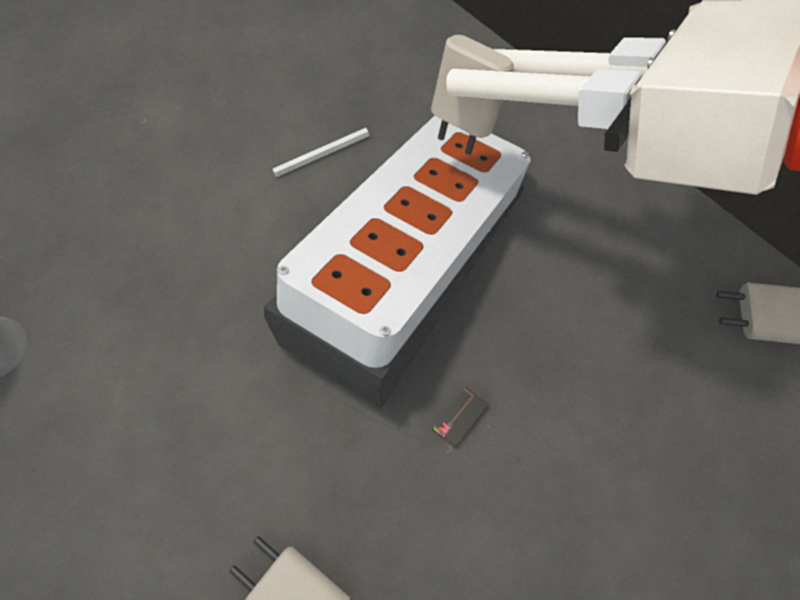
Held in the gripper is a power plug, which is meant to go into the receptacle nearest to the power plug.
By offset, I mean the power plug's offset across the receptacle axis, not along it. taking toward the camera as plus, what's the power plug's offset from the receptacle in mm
+3.8 mm
